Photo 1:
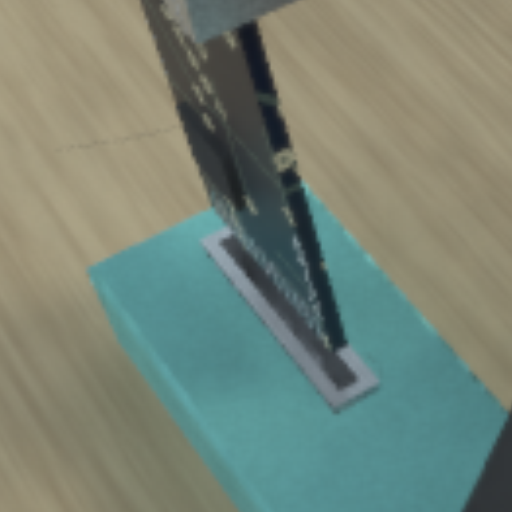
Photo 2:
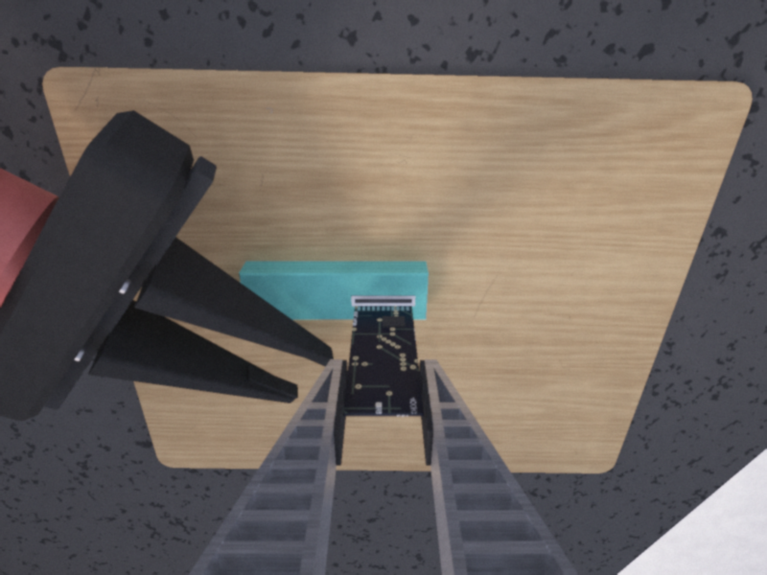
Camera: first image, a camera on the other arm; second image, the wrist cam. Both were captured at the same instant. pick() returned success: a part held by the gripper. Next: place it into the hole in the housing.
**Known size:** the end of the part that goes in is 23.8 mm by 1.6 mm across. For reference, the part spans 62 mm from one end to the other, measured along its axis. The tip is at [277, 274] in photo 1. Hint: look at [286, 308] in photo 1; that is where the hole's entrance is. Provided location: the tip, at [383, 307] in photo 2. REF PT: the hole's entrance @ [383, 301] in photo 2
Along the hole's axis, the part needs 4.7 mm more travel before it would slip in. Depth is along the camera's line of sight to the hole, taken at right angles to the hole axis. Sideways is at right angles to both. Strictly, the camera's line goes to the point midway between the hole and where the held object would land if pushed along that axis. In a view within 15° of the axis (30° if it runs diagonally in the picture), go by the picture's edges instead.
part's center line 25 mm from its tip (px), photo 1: [213, 73]
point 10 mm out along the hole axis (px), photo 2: [383, 313]
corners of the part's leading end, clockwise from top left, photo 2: [354, 305], [412, 305], [412, 308], [354, 308]
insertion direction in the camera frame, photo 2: [0.00, -0.48, 0.88]
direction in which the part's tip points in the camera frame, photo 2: [0.00, -0.48, 0.88]
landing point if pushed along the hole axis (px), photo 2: [383, 301]
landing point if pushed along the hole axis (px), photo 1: [287, 307]
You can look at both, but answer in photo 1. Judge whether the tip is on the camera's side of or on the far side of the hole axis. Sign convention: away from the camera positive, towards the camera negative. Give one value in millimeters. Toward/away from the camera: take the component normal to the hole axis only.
0.1
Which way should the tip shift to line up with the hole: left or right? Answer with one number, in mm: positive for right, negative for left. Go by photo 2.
0.0
